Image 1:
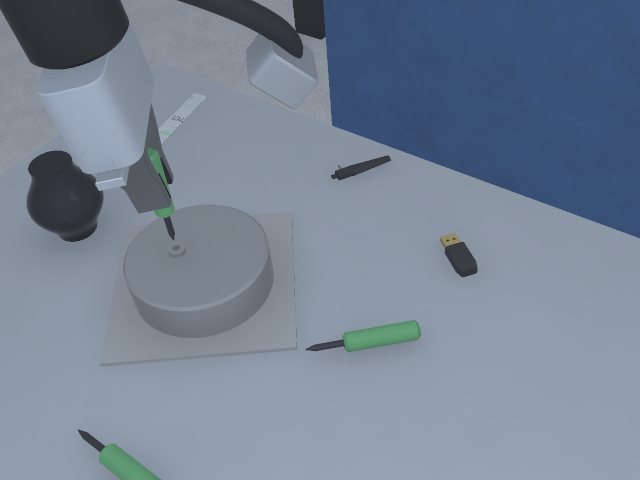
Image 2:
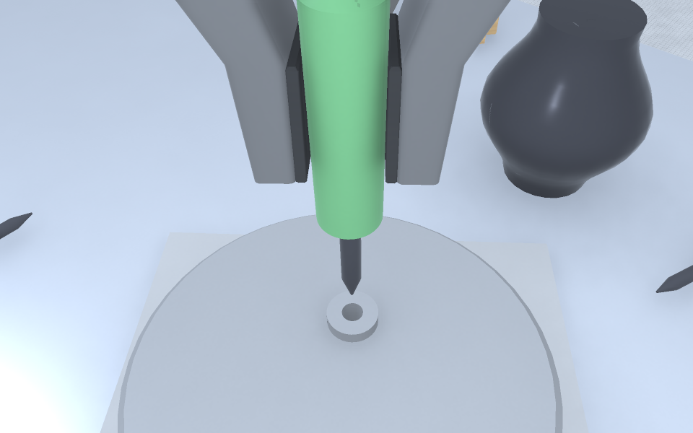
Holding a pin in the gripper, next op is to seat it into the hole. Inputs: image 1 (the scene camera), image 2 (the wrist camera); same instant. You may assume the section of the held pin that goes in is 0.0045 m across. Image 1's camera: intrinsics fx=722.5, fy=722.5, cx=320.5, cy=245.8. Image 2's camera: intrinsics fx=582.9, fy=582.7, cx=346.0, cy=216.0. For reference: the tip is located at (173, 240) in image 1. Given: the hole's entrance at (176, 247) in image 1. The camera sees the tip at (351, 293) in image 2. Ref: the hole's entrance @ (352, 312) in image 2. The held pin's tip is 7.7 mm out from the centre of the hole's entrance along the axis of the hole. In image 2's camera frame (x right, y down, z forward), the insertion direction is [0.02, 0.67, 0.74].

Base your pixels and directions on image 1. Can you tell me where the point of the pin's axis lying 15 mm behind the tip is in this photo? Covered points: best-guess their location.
(169, 224)

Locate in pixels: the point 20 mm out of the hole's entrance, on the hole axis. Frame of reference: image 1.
(169, 227)

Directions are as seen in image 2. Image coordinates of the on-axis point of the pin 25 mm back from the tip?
(349, 223)

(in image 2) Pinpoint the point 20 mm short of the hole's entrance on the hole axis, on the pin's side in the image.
(350, 261)

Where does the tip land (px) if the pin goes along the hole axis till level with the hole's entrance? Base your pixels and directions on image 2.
(352, 312)

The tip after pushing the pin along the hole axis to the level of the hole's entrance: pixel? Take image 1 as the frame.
(176, 247)

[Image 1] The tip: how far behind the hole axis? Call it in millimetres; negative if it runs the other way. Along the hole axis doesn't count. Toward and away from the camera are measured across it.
0.0
